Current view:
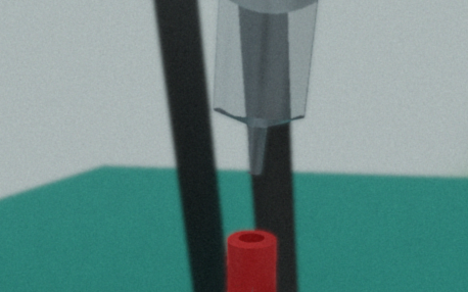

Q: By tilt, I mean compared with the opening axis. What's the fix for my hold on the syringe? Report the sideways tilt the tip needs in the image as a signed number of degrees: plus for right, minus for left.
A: 5°
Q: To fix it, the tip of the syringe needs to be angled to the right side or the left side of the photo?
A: It needs to be angled to the right side.
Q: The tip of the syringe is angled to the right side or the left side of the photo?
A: It is angled to the left side.
